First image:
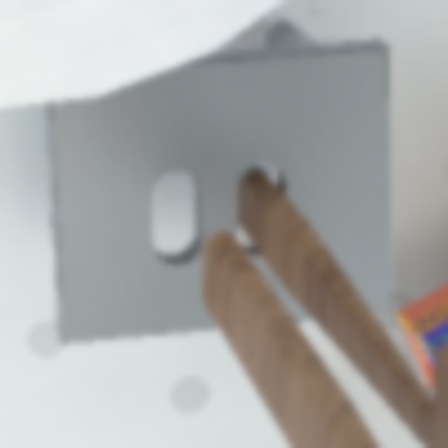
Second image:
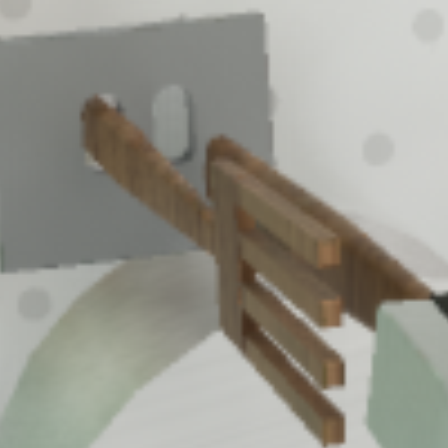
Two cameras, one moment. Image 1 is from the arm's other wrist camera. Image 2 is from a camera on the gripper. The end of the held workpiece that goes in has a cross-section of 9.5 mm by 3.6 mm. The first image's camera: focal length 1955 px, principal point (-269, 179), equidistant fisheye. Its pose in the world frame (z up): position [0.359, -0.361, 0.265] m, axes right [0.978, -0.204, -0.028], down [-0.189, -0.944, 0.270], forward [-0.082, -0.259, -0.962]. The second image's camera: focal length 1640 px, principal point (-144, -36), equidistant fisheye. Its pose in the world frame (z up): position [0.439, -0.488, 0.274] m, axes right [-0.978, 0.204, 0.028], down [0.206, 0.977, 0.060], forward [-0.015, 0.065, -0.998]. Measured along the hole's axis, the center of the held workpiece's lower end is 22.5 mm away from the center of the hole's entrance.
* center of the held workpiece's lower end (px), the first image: (212, 260)
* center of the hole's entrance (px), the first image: (177, 219)
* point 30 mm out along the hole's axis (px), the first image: (228, 298)
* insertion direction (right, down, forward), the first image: [0.03, -0.27, 0.96]
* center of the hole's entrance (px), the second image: (174, 125)
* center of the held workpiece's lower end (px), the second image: (212, 164)
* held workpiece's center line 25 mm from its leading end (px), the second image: (261, 201)
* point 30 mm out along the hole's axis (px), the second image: (223, 161)
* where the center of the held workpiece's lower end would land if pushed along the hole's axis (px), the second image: (176, 137)
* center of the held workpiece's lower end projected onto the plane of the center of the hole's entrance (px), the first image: (175, 204)
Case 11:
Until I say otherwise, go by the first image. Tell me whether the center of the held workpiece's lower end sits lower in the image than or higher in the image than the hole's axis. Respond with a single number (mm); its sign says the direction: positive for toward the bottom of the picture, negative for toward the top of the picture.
-1.8
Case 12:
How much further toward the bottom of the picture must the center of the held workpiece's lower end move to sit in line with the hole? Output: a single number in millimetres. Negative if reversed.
1.8
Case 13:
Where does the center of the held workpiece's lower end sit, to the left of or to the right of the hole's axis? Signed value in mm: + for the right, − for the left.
-0.4
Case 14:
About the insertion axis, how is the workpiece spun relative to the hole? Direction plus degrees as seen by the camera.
CW 5.4°
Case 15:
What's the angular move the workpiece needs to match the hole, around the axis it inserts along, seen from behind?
5.4 degrees counterclockwise
